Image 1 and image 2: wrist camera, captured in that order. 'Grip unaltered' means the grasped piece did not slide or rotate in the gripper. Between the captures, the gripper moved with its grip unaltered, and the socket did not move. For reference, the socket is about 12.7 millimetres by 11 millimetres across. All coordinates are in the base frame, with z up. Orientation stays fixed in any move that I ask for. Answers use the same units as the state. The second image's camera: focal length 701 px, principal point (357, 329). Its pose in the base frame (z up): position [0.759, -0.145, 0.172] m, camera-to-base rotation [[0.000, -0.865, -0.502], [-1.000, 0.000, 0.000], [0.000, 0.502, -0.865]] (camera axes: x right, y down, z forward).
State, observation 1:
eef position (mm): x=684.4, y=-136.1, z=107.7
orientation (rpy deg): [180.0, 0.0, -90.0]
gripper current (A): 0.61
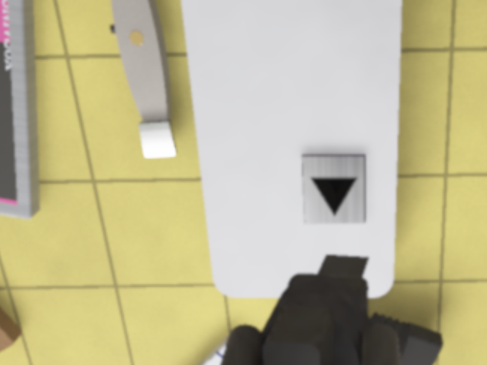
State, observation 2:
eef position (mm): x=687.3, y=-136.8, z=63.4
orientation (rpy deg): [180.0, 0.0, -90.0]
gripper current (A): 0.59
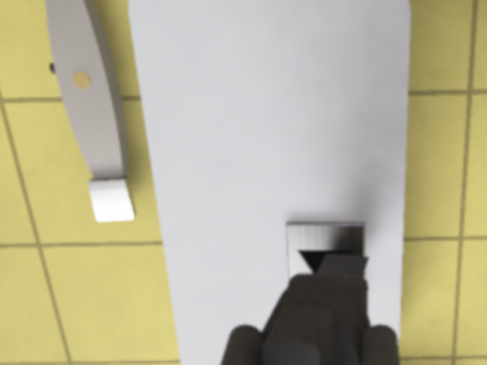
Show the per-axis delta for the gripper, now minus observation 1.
x=2.9, y=-0.7, z=-44.3
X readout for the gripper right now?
687.3 mm
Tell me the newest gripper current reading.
0.59 A
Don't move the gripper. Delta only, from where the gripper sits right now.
x=0.0, y=0.0, z=0.0
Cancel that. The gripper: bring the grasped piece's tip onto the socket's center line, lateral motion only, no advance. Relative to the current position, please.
x=0.0, y=5.2, z=0.0
